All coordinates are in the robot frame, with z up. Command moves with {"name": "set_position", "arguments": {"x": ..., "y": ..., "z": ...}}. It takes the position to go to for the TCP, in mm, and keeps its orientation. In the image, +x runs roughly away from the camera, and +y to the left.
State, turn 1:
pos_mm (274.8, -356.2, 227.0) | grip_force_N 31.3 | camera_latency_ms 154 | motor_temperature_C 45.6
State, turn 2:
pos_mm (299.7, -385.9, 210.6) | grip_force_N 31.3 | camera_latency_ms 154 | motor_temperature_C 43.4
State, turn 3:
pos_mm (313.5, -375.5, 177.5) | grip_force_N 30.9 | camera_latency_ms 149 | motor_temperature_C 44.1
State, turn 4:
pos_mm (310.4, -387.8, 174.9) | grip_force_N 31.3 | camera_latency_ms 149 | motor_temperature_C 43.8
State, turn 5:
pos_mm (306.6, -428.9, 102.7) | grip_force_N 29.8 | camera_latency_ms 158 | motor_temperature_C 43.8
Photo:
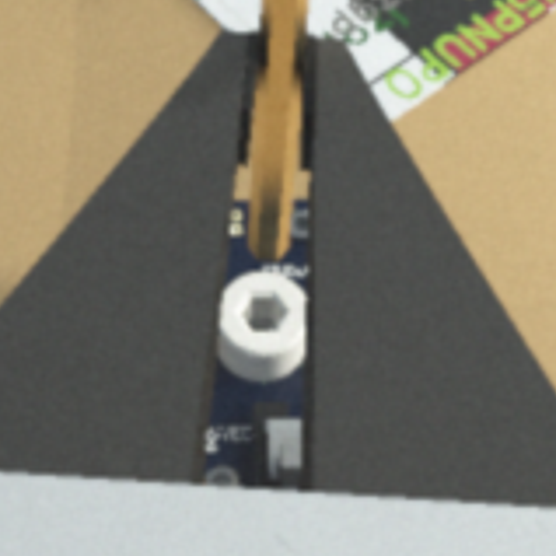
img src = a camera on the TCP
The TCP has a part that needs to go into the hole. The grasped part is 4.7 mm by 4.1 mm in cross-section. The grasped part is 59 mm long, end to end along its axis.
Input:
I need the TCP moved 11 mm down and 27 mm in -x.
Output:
{"name": "set_position", "arguments": {"x": 279.6, "y": -428.9, "z": 91.7}}
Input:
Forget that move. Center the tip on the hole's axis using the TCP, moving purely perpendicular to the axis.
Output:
{"name": "set_position", "arguments": {"x": 306.4, "y": -428.6, "z": 102.7}}
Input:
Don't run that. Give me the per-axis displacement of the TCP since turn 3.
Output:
(-6.9, -53.4, -74.8)
